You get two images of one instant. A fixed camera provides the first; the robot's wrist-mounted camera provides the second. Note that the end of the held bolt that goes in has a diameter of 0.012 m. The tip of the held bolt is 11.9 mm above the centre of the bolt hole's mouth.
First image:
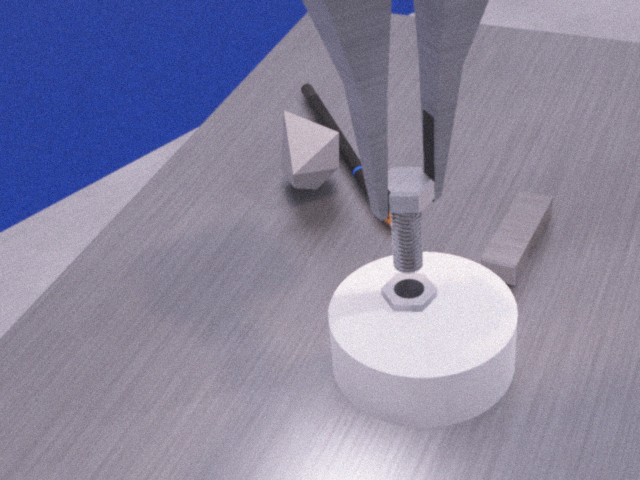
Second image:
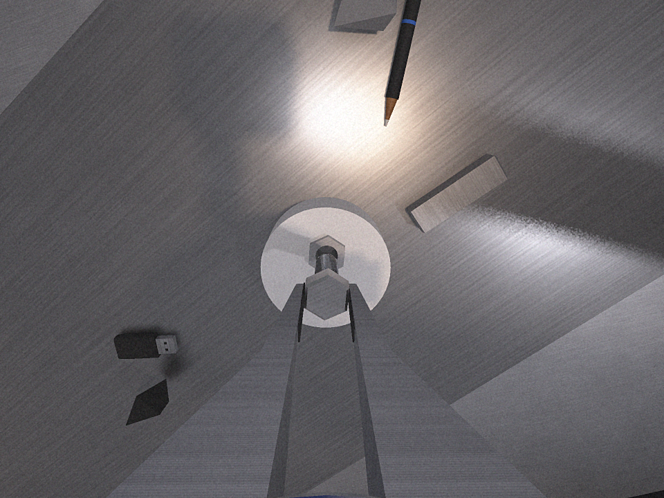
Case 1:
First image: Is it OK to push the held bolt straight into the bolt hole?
Yes. It's lined up and straight, so slide it straight in.
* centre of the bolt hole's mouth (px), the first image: (409,288)
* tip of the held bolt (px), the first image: (408,265)
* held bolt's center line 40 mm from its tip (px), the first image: (405,181)
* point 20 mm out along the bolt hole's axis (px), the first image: (408,249)
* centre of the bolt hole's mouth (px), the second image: (326,256)
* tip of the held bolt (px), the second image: (326,263)
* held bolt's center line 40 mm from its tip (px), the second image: (326,298)
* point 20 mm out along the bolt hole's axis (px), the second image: (326,270)
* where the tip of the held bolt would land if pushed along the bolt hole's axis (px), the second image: (326,255)
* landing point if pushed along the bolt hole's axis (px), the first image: (408,288)
